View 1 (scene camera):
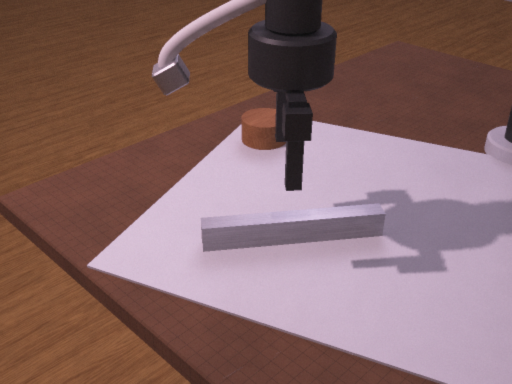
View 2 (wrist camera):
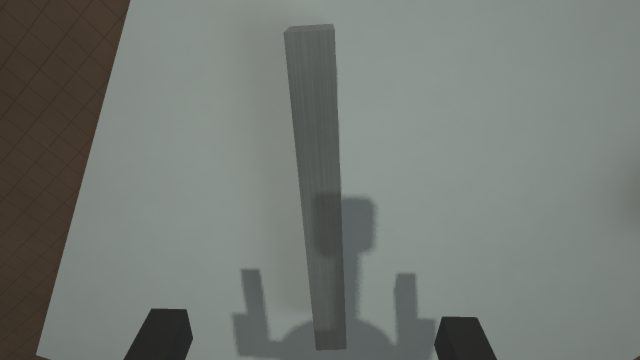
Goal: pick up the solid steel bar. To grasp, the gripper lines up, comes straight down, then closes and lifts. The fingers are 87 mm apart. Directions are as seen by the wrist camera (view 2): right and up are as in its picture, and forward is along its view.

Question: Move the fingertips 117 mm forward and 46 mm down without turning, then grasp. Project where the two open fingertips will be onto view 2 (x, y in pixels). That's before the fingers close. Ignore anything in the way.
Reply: (254, 319) and (380, 323)

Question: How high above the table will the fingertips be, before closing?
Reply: 18 mm

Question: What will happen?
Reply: It swings in the fingers, since they grip too far from its center of mass.

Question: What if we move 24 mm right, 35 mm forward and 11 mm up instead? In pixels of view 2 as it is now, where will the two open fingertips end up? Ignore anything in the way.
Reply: (272, 267) and (464, 272)

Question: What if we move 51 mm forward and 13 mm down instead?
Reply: (228, 306) and (402, 311)

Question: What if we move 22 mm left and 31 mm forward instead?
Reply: (168, 294) and (365, 299)
